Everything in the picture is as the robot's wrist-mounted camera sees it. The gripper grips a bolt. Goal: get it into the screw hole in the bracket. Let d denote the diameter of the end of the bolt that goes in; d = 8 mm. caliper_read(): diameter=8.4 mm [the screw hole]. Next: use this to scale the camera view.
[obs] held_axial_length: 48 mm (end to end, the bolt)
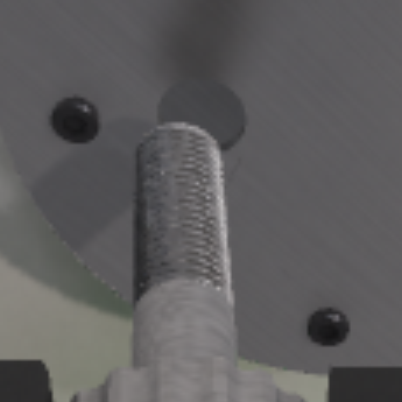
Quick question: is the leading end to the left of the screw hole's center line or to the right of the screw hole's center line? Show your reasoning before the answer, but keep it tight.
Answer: Leading end at (179, 160), screw hole at (201, 117)
Gap along the axis ≈ 8.6 mm
Pushed straight in, it lands at (187, 109)
Its miss has a component of 15.8 px to the left
Scale that way ≈ 10.8 px/mm
Offset = 15.8 / 10.8 = 1.5 mm
Answer: left

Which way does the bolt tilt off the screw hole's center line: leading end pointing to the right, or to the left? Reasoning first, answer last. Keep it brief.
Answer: Leading end at (179, 160)
30 mm back along its center line: (184, 362)
If it were straight, that would be at (143, 383)
The difference has a component of 37.2 px to the right
At about 13.64 px/mm, that's 37.2 / 13.64 = 2.7 mm
Its back end leans asin(2.7 / 30) = 5° that way, so its leading end points to the left
Answer: left

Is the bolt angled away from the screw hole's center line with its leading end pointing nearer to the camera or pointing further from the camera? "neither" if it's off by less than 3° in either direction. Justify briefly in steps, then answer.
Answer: If it were straight, the bolt would be seen about 34° from end-on
It's seen about 29° from end-on
Its back end leans 34 - 29 = 5° nearer to the camera, so its leading end points further from the camera
Answer: further
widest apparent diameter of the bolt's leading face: 87 px
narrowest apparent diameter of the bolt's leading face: 75 px
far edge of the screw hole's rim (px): (196, 154)
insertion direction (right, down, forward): [-0.03, -0.70, 0.72]
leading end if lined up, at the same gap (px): (194, 168)
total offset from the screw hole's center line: 1.6 mm
